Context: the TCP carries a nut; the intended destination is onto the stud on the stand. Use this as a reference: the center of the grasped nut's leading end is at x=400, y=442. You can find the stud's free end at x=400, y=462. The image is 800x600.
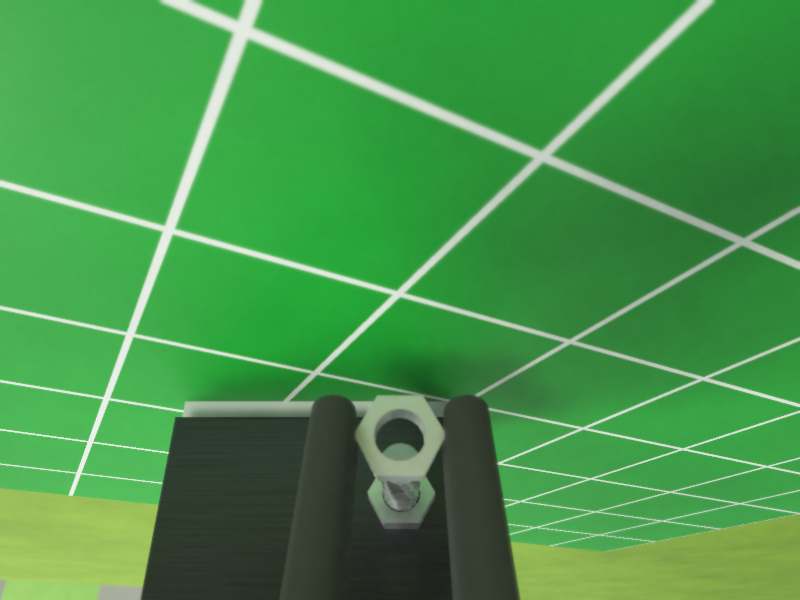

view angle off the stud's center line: 16 degrees
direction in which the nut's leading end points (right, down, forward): [0.00, 0.39, 0.92]
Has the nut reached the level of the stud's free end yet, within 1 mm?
no
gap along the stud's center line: 15.4 mm
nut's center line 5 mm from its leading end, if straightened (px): x=399, y=434
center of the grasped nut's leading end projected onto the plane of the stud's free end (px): x=400, y=462
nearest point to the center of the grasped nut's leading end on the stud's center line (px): x=400, y=442
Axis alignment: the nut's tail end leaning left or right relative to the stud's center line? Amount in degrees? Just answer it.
0 degrees
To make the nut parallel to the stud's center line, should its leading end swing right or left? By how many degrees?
0 degrees
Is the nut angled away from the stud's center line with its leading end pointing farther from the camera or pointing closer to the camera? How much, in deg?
8 degrees farther
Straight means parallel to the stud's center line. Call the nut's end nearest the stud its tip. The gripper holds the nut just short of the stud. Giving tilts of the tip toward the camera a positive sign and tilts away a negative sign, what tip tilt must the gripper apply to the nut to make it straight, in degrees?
+8°
